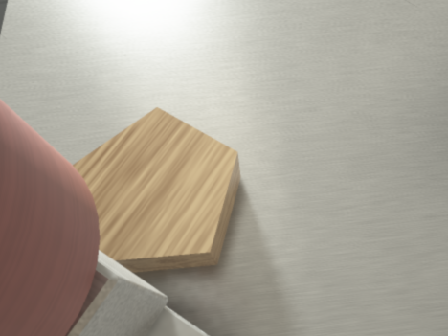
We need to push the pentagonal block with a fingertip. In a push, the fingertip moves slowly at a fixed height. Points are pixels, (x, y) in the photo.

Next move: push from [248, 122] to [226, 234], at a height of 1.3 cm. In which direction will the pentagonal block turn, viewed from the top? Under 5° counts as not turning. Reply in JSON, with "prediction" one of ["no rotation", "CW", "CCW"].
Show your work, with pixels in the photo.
In the photo, it goes mostly down.
The center of mass is at [163, 195].
The push's line passes right of the center of mass.
Pushing down, right of the center of mass, turns it clockwise.
Answer: {"prediction": "CW"}
